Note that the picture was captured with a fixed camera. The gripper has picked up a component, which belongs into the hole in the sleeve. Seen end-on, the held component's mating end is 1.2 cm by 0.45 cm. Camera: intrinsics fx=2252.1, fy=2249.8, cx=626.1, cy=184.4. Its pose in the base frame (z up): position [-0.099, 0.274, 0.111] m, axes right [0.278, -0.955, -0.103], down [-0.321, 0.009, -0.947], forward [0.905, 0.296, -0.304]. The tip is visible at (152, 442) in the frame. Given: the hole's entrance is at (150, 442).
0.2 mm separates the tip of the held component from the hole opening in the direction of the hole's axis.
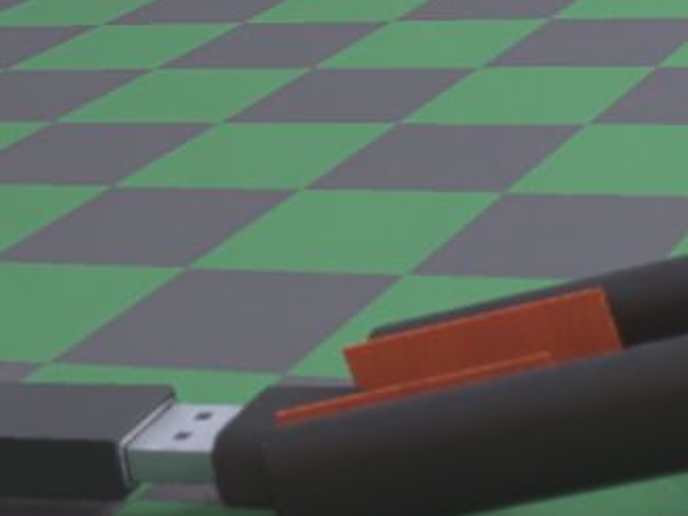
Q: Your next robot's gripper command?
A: It's lined up and straight, so slide it straight in.
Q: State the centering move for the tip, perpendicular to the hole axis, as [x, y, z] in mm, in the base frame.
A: [0.0, 0.0, 0.0]
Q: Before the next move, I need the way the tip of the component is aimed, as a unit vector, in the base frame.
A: [0.01, 1.00, 0.00]
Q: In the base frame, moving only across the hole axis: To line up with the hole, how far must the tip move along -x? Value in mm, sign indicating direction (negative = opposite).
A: 0.0
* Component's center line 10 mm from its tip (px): (230, 445)
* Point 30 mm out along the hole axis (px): (391, 449)
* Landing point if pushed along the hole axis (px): (150, 442)
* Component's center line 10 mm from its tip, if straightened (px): (230, 444)
